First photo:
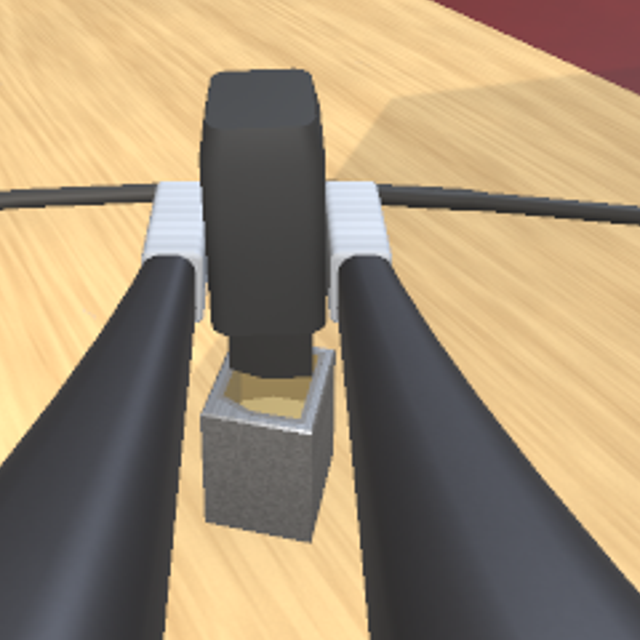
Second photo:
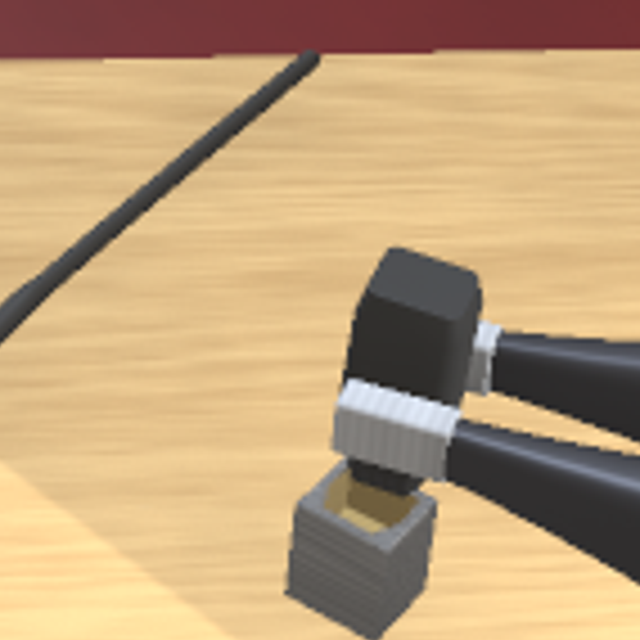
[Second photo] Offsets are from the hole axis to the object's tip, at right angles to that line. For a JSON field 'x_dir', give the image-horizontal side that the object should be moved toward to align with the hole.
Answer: left

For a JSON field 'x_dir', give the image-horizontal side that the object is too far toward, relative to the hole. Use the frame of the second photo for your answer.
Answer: right

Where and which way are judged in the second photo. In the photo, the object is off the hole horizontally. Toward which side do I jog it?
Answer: The left side

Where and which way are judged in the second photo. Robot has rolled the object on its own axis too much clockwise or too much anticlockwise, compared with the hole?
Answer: anticlockwise

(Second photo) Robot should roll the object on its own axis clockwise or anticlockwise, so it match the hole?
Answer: clockwise

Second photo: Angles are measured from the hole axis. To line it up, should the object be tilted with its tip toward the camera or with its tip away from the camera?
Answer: Tilt it 2° with its tip toward the camera.

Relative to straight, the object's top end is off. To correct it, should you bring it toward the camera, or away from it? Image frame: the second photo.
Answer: away

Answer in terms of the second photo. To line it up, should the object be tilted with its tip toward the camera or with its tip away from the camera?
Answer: Tilt it 2° with its tip toward the camera.

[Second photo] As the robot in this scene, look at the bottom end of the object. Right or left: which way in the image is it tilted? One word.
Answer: left

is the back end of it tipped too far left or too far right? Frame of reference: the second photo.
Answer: right
